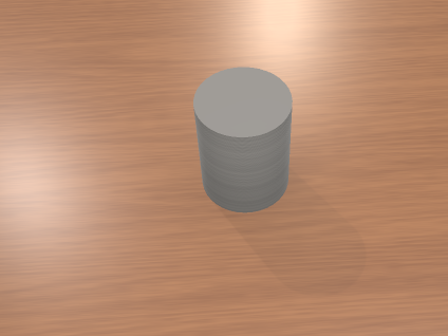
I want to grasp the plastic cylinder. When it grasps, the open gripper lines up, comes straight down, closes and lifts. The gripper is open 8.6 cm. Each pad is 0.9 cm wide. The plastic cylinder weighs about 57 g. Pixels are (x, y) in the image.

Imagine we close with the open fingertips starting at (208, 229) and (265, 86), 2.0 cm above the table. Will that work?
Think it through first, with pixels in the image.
Way in: clear.
The fingers overlap it by 3.0 cm from their tips.
Width at the pads: 4.0 cm
Once gripped, the pads press on it head-on.
Weight: about 57 g
Center of mass: (244, 141), 0.2 cm horizontally from the middle of where it's gripped
The pads can hold that.
Answer: Yes
